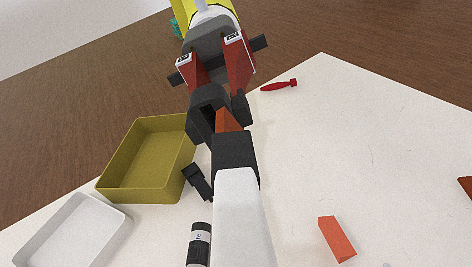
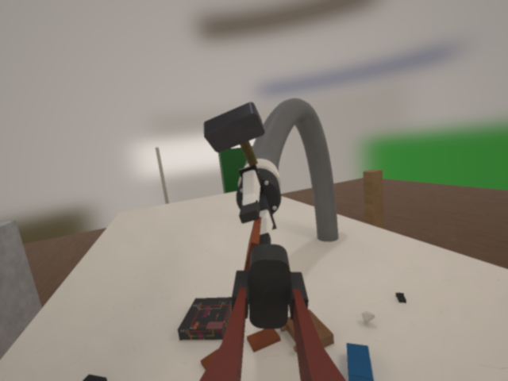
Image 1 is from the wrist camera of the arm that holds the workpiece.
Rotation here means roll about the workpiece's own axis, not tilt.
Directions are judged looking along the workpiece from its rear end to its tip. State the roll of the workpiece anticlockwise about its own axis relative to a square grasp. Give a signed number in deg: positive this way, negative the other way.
31
